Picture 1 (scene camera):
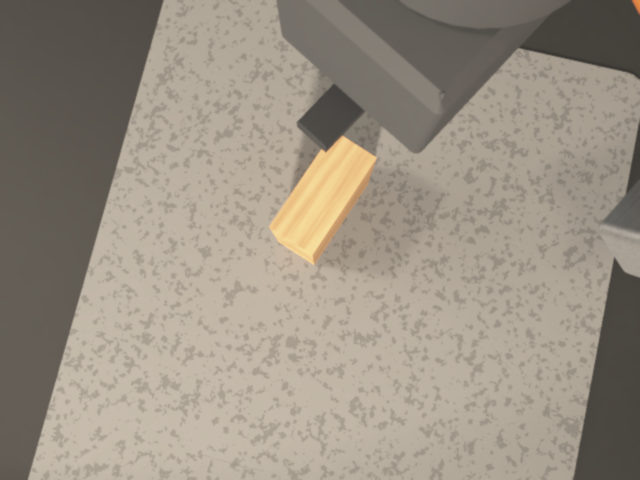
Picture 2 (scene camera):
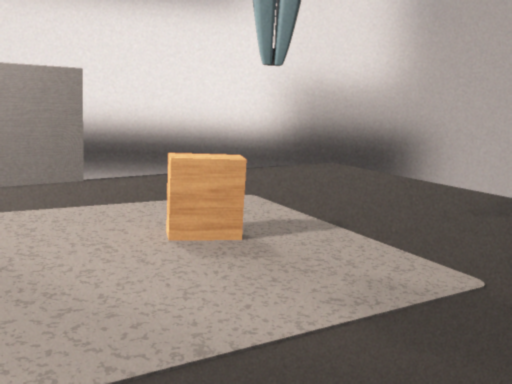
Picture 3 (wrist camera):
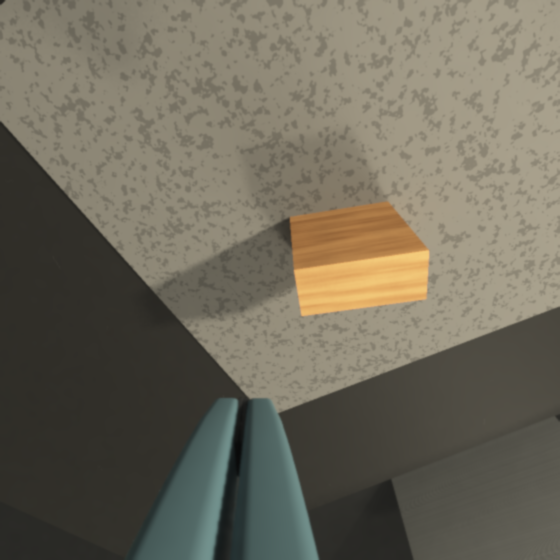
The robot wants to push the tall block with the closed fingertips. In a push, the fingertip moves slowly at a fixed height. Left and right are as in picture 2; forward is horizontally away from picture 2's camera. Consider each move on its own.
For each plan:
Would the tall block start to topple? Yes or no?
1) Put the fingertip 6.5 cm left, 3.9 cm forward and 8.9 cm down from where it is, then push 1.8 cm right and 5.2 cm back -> Yes
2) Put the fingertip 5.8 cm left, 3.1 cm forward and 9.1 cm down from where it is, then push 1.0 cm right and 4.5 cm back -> Yes
